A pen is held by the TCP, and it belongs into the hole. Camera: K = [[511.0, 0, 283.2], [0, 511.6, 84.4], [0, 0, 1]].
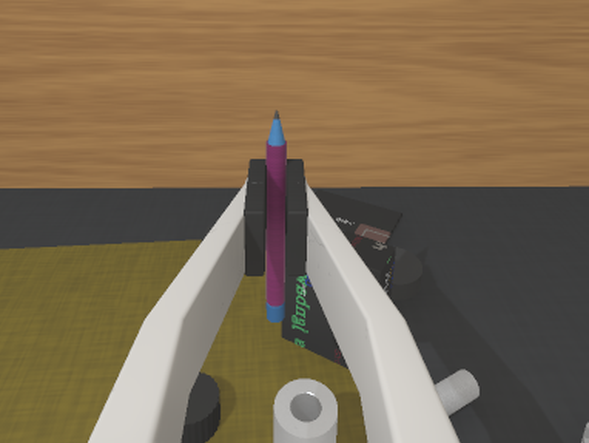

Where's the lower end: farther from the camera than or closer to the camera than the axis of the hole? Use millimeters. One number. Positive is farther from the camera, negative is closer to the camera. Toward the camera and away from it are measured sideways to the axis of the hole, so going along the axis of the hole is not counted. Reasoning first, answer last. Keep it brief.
Lower end at [275, 317], hole at [305, 406]
Gap along the axis ≈ 29.7 mm
Pushed straight in, it lands at [274, 374]
Its miss has a component of 31.7 px farther from the camera
Scale that way ≈ 2.2 px/mm
Offset = 31.7 / 2.2 = 14.4 mm
=> 14.4
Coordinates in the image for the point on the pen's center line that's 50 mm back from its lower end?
[276, 210]
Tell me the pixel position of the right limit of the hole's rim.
[321, 407]
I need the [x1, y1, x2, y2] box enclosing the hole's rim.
[290, 392, 321, 421]
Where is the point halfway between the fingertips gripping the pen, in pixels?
[276, 186]
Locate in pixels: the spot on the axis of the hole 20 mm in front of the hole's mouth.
[307, 367]
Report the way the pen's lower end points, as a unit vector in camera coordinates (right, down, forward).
[-0.01, 0.94, 0.33]
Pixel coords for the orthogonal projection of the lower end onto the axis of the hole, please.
[307, 348]
